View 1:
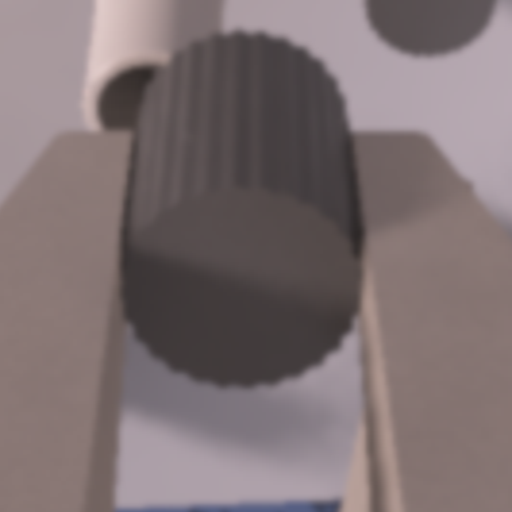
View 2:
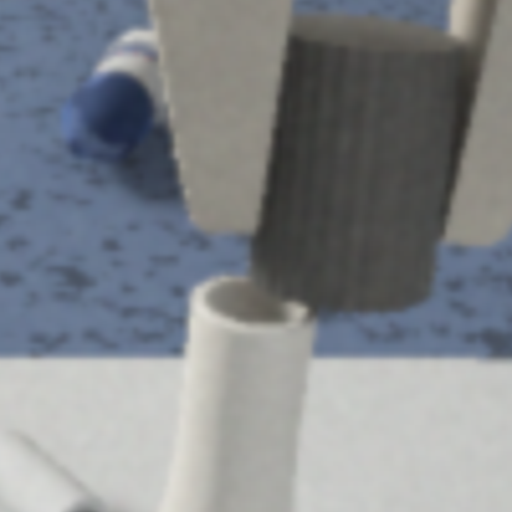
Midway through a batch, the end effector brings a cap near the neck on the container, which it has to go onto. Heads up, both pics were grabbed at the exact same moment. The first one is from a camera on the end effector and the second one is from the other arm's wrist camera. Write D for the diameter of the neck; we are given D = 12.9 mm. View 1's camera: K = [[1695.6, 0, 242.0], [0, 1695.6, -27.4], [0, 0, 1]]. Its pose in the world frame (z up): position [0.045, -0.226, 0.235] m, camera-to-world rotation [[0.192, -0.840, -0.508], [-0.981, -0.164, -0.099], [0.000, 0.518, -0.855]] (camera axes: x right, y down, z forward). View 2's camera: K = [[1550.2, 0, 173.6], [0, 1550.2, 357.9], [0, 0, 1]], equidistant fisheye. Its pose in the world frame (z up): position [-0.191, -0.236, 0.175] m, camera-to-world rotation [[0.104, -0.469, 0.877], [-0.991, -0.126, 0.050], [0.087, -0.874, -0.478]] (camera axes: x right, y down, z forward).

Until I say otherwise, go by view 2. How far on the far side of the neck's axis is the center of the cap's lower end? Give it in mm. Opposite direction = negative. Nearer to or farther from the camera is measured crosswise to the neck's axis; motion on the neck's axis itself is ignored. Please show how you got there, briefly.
View 2: leading end at (339, 280), neck at (255, 301)
View 1: leading end at (244, 122), neck at (152, 110)
Let g be the gap along the axis, d the offset away from view 2's camera, and s the offset to the right in view 2
s ≈ 8.3 mm
In view 2 it looks 3.3 mm out along the axis: 0.9 g + 0.44 d - 0.01 s = 3.3
In view 1 it looks 0.5 mm out along the axis: 0.59 g - 0.8 d + 0.1 s = 0.5
Solving: g = 2.6 mm, d = 2.3 mm
Answer: +2.3

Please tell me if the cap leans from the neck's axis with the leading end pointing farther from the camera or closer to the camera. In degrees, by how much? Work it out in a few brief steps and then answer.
If it were straight, the cap would be seen about 65° from end-on
It's seen about 71° from end-on
Its tail end leans 71 - 65 = 6° farther from the camera, so its leading end points closer to the camera
Answer: closer, 6°
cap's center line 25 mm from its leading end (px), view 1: (241, 283)
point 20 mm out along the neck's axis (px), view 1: (141, 250)
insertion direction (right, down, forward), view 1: [0.00, -0.52, 0.86]
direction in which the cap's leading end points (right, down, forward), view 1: [0.01, -0.43, 0.90]
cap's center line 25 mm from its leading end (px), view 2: (365, 41)
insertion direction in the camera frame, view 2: [-0.09, 0.87, 0.48]
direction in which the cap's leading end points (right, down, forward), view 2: [-0.07, 0.92, 0.39]
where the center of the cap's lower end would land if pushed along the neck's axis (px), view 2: (336, 302)
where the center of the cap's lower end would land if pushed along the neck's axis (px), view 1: (244, 105)
